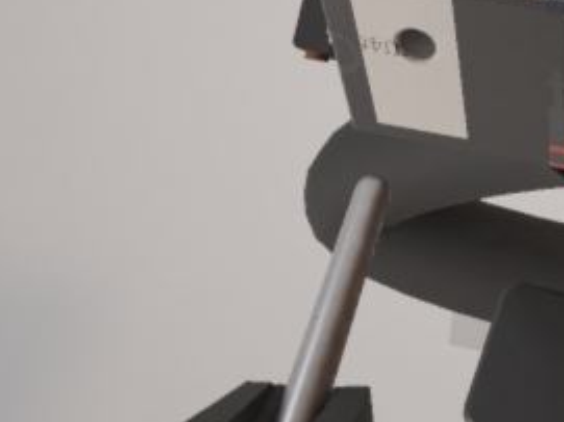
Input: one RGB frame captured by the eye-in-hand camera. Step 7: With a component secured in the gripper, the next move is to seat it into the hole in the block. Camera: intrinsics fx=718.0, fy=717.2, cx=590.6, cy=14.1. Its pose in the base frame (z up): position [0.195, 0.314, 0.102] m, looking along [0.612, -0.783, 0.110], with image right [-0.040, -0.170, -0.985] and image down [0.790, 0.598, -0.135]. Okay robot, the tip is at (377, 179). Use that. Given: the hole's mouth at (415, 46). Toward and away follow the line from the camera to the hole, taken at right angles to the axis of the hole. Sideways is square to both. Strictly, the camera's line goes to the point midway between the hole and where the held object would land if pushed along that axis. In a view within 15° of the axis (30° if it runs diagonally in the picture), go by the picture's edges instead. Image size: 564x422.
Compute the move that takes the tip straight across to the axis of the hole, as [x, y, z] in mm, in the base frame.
[-3.7, -0.1, 3.0]

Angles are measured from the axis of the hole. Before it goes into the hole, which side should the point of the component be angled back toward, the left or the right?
It should be angled back toward the right.

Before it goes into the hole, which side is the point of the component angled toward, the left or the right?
It's angled toward the left.

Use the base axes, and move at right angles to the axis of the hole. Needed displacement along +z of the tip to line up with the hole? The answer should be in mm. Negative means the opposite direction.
3

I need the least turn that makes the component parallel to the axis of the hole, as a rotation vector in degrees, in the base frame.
[11, 0, 0]

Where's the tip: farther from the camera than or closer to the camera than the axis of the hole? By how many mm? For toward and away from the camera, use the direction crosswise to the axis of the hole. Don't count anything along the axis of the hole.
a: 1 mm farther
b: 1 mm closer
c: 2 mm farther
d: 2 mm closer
c

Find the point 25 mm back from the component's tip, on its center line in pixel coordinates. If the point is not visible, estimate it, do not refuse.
(304, 402)

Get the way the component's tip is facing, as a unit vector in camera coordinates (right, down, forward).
[0.02, -0.61, 0.79]

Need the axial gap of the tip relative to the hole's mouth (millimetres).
19 mm

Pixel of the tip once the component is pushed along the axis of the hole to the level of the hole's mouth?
(439, 70)

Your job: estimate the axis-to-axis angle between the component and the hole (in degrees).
11°
